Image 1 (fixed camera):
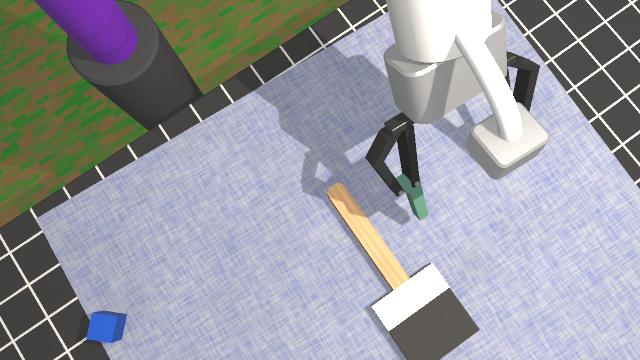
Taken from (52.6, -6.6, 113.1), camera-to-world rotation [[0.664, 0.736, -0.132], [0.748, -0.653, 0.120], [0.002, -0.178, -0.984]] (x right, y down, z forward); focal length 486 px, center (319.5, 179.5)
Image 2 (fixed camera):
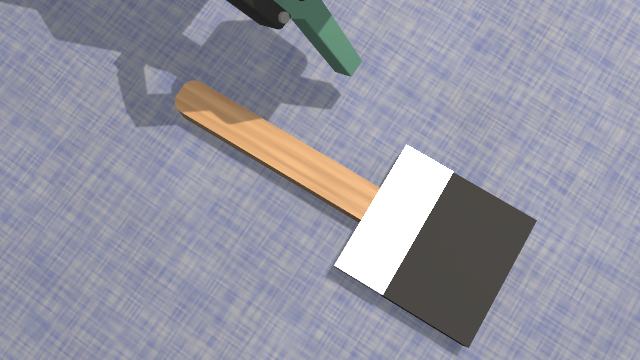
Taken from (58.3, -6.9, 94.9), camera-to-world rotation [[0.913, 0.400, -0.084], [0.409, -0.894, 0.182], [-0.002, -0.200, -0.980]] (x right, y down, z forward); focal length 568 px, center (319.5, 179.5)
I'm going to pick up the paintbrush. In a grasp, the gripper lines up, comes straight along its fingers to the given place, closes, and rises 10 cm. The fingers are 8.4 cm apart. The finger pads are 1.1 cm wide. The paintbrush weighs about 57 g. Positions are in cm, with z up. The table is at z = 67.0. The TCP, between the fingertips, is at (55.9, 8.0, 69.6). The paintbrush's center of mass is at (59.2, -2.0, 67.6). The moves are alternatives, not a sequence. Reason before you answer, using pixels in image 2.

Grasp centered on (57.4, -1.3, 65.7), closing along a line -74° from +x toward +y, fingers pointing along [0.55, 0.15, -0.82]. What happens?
Open fingertips: (338, 269) and (360, 113)
Their height above the table: -1.3 cm
Way in: a finger hits the table at (304, 282).
Answer: A finger hits the table on the way in.

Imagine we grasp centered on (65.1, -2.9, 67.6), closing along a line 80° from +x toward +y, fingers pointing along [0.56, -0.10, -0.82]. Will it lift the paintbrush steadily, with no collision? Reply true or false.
Open fingertips: (440, 354) and (531, 205)
Their height above the table: 0.6 cm
Way in: clear.
The fingers overlap it by 1.1 cm from their tips.
Width at the pads: 6.8 cm
Once gripped, the pads press on it head-on.
Weight: about 57 g
Center of mass: (379, 211)
The pads can hold that.
Answer: true

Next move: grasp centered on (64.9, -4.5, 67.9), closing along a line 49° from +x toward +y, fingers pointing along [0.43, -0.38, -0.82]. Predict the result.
Open fingertips: (391, 348) and (552, 270)
Their height above the table: 0.9 cm
Way in: clear.
The fingers overlap it by 0.7 cm from their tips.
They meet a corner or a slope.
That's too steep for friction to hold.
Answer: It slips out of the fingers as they lift.

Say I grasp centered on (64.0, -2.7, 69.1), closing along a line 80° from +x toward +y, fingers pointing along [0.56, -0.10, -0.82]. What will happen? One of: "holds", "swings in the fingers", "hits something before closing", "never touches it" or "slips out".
Open fingertips: (426, 343) and (523, 187)
Their height above the table: 2.1 cm
Way in: clear.
Between the pads: nothing. They close 0.7 cm short of it.
Answer: never touches it
